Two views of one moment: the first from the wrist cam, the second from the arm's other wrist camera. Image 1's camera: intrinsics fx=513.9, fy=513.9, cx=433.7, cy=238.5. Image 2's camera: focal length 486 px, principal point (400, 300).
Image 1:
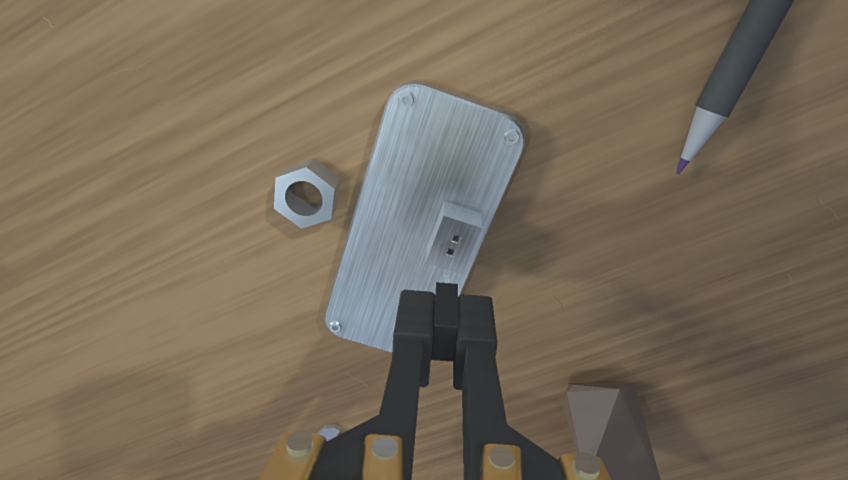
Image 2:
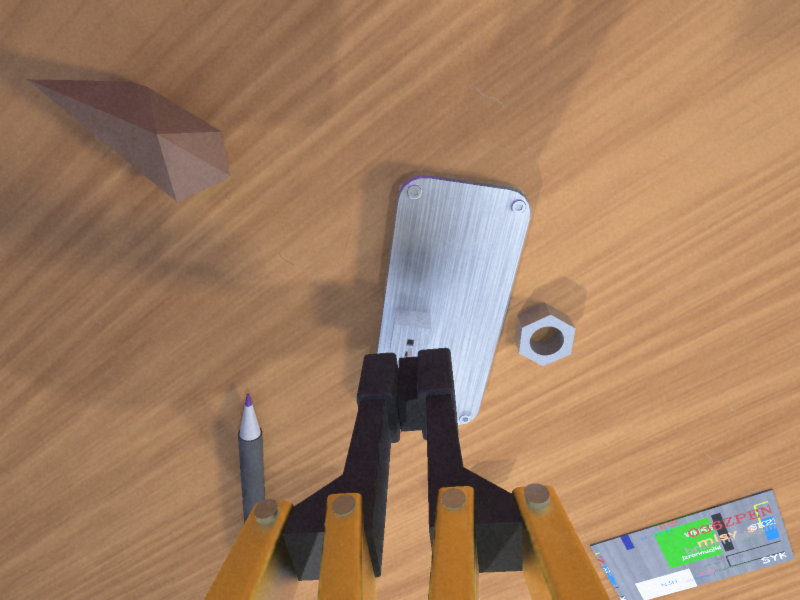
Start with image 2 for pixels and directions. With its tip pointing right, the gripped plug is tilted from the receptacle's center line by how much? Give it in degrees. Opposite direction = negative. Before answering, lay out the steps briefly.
Tip at (411, 356)
20 mm back along its center line: (410, 395)
If it were straight, that would be at (410, 395)
The difference has a component of 0.0 px right
At about 3.51 px/mm, that's 0.0 / 3.51 = 0.0 mm
Its tail end leans asin(0.0 / 20) = 0° that way
Final answer: 0
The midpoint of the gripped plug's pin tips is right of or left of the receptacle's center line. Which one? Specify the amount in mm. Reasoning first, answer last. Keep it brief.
Tip at (411, 356), receptacle at (409, 348)
Gap along the axis ≈ 14.1 mm
Pushed straight in, it lands at (411, 334)
Its miss has a component of 2.5 px right
Scale that way ≈ 2.85 px/mm
Offset = 2.5 / 2.85 = 0.9 mm
Final answer: right, 0.9 mm
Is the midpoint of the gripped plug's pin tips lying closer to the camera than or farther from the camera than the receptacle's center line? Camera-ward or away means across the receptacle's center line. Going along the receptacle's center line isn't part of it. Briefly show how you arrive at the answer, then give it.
Image 2: tip at (411, 356), receptacle at (409, 348)
Image 1: tip at (445, 283), receptacle at (453, 245)
Let g be the gap along the axis, d the offset away from image 2's camera, and s the offset to the right in image 2
s ≈ 0.9 mm
In image 2 it looks 2.6 mm out along the axis: 0.54 g + 0.84 d = 2.6
In image 1 it looks 11.4 mm out along the axis: 0.46 g - 0.87 d - 0.2 s = 11.4
Solving: g = 14.0 mm, d = -5.9 mm
Final answer: closer
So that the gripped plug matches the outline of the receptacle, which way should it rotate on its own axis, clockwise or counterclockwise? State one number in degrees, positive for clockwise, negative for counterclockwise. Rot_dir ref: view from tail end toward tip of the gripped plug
15
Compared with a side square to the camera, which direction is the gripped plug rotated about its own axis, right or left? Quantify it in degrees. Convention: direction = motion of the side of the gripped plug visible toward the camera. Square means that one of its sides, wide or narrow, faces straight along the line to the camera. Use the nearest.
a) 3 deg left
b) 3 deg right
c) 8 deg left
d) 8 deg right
c
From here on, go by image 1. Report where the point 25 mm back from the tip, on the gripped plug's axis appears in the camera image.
(444, 335)
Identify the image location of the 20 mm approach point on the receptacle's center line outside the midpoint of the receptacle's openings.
(453, 278)
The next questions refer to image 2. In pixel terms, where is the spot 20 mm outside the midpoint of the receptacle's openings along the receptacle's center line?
(407, 382)
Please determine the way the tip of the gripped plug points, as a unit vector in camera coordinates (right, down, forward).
[0.04, -0.45, 0.89]
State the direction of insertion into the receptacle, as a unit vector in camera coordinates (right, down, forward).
[0.04, -0.45, 0.89]
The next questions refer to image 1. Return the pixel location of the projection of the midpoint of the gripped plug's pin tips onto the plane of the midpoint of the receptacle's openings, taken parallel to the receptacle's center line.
(446, 260)
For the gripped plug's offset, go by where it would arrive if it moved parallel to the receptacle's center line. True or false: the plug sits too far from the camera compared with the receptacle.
True
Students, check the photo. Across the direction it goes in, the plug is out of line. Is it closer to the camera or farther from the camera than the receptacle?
Farther
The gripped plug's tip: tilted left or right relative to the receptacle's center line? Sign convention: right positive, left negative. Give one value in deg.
0
